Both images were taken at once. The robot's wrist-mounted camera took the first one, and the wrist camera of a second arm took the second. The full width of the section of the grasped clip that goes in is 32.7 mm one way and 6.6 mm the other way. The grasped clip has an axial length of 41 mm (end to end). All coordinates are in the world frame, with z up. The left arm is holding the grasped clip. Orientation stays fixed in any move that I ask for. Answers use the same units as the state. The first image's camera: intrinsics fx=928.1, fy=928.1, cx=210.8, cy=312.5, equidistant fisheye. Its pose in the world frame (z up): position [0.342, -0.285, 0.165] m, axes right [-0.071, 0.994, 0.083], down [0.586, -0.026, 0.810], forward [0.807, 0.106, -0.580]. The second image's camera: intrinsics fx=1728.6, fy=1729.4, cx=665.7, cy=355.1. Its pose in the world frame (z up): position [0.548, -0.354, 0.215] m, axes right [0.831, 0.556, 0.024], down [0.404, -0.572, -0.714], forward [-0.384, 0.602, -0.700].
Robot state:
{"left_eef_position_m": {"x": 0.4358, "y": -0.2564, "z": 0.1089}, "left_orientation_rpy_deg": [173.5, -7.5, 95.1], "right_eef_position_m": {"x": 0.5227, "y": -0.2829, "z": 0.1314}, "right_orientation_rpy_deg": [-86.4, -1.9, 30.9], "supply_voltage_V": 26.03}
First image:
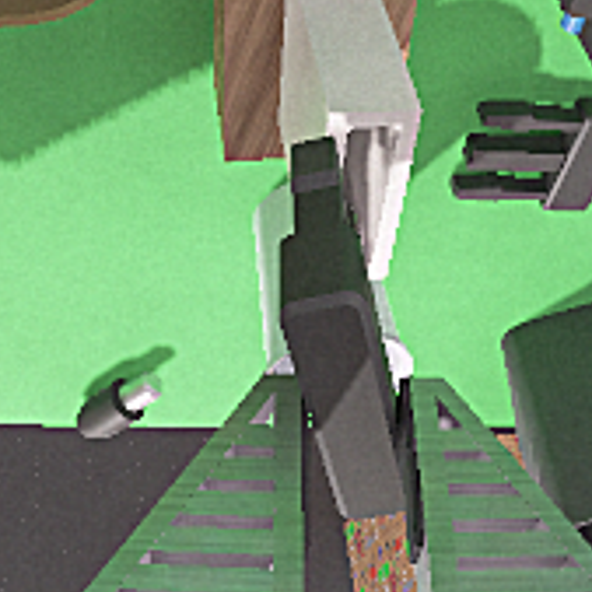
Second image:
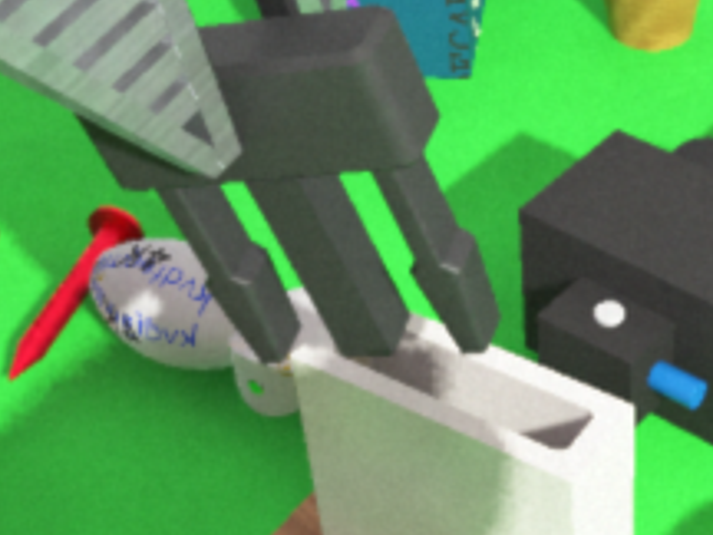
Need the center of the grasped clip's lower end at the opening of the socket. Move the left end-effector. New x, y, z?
{"x": 0.4415, "y": -0.2495, "z": 0.0997}
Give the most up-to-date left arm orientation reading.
[173.5, -7.5, 95.1]
